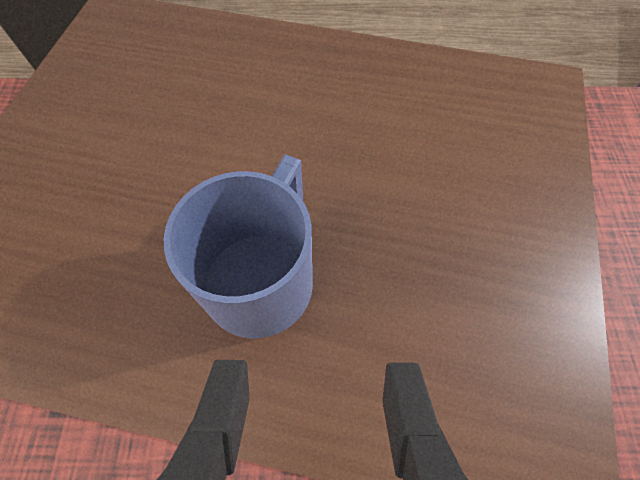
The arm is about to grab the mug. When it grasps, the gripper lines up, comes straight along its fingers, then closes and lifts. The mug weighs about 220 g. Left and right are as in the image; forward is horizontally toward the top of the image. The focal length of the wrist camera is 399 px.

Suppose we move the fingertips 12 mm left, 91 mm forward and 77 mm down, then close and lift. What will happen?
The fingers miss it, and close on air.
